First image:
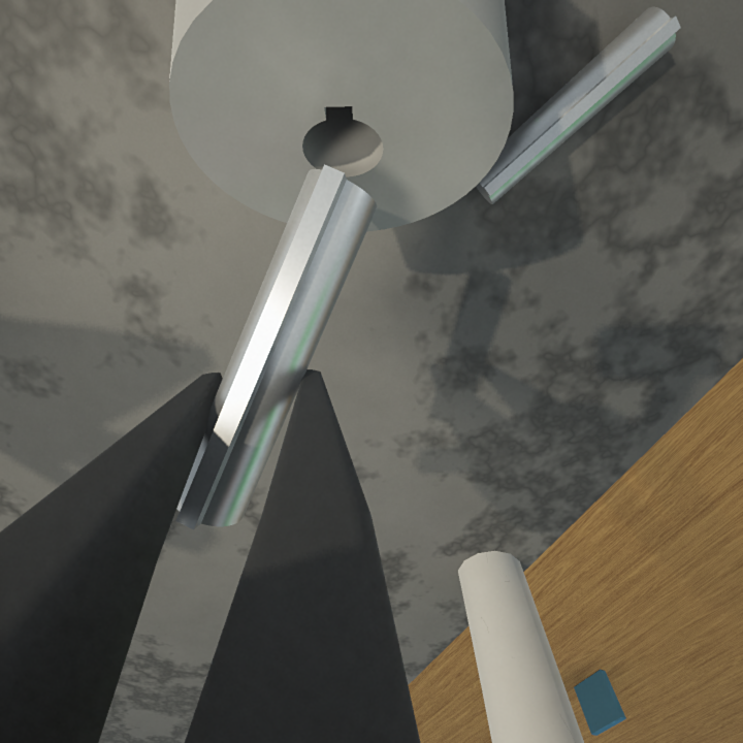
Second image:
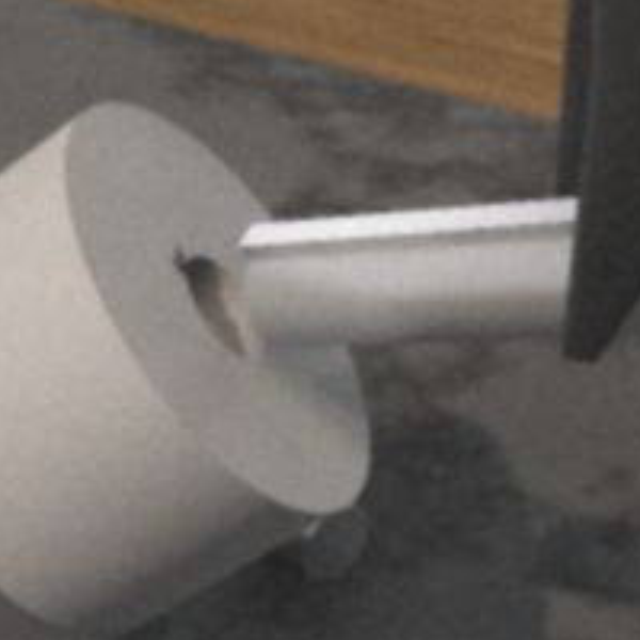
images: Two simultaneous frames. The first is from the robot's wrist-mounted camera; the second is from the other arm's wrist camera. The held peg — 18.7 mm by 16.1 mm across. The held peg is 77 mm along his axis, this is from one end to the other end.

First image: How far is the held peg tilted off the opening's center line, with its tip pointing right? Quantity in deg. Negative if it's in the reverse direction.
24.1

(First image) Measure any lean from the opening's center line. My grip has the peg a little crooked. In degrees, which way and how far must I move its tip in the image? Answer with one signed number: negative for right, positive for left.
24.1°

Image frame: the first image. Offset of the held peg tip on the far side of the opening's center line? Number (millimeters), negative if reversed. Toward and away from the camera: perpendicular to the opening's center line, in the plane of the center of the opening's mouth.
2.4

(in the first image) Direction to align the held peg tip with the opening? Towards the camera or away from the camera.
Towards

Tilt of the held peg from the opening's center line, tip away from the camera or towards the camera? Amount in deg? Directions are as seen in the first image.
Towards, 17.2°

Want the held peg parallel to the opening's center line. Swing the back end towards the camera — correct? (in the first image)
Yes

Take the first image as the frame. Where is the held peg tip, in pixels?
(343, 191)

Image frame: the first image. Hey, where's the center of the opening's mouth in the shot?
(343, 150)

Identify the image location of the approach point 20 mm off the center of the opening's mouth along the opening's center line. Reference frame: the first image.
(343, 237)

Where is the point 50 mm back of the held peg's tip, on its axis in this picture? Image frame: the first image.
(254, 400)

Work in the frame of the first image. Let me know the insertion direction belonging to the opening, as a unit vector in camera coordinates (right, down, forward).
[-0.02, -0.98, 0.18]

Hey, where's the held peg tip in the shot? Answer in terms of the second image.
(279, 291)

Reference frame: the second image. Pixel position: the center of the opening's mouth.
(225, 307)

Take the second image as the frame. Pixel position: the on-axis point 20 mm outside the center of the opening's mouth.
(336, 234)

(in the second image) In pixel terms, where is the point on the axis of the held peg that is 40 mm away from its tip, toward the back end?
(529, 276)

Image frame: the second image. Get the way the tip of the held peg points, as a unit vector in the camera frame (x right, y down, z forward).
[-0.75, 0.00, 0.66]

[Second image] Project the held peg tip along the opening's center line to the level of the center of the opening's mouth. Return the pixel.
(235, 319)

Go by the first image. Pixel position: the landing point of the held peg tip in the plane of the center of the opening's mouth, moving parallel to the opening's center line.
(342, 158)
